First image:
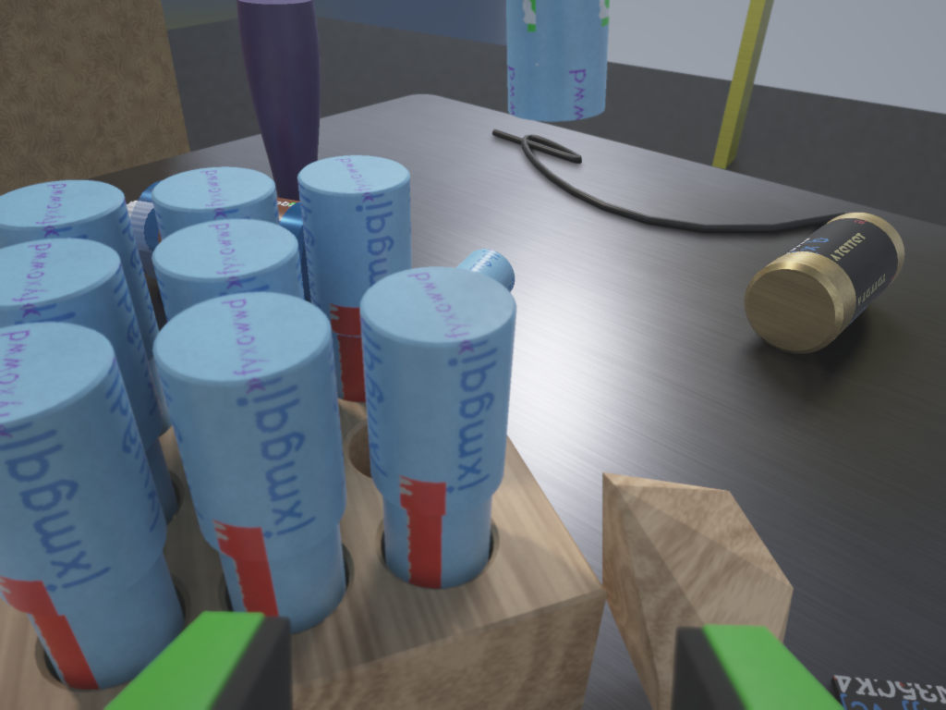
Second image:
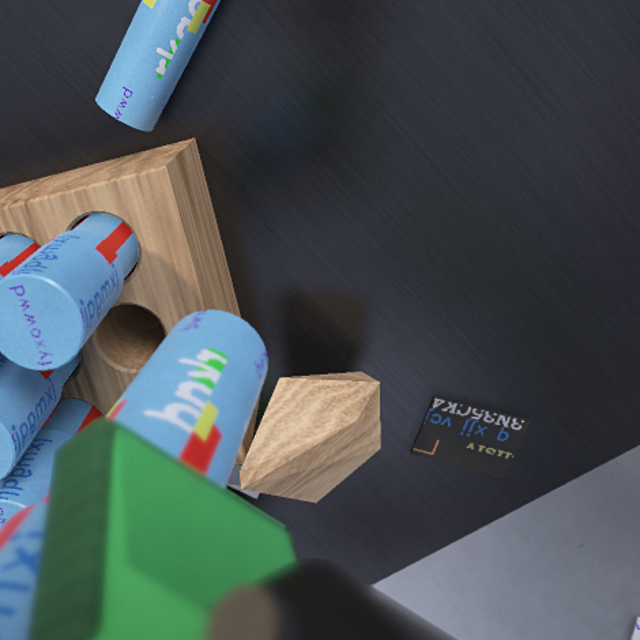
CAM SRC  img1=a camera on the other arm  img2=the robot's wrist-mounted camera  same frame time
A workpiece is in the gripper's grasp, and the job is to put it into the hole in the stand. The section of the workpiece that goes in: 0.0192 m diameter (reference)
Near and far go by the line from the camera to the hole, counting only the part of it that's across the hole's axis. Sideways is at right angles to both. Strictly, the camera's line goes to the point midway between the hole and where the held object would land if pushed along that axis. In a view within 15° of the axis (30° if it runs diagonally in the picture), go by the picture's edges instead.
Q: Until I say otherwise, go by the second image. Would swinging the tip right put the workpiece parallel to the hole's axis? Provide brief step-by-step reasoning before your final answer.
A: Tip at (215, 359)
30 mm back along its center line: (169, 443)
If it were straight, that would be at (184, 453)
The difference has a component of 18.4 px left
At about 6.97 px/mm, that's 18.4 / 6.97 = 2.6 mm
Its back end leans asin(2.6 / 30) = 5° that way, so its tip points right
Answer: No
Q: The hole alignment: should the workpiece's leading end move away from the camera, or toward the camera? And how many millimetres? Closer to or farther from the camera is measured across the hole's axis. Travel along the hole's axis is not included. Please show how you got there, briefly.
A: The second image: tip at (215, 359), hole at (129, 338)
The first image: tip at (556, 109), hole at (397, 444)
Let g be the gap along the axis, d the offset away from the second image's camera, and s the offset to the right in the second image
s ≈ 19.2 mm
In the second image it looks -4.8 mm out along the axis: 0.49 g + 0.87 d - 0.09 s = -4.8
In the first image it looks 65.1 mm out along the axis: 0.75 g - 0.6 d - 0.28 s = 65.1
Solving: g = 62.8 mm, d = -38.9 mm
Answer: Away, 38.9 mm
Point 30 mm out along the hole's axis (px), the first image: (393, 324)
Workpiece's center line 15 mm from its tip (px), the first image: (557, 27)
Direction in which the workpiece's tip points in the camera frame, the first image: [0.05, 0.85, 0.53]
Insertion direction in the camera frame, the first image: [-0.03, 0.83, 0.56]
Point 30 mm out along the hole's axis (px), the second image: (99, 389)
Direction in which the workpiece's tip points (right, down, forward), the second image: [0.29, -0.36, 0.89]
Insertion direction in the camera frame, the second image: [0.21, -0.41, 0.89]
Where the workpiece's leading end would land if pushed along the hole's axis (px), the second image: (249, 252)
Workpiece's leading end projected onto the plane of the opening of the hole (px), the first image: (531, 364)
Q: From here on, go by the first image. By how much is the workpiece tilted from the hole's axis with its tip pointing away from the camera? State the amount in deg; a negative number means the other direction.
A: -2
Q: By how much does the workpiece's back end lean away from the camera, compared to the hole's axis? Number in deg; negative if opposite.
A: 2
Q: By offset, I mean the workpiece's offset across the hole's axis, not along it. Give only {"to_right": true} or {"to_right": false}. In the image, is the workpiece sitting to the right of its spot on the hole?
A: {"to_right": true}
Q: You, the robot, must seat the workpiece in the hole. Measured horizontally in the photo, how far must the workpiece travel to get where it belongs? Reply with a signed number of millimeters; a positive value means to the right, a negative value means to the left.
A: -30.2 mm
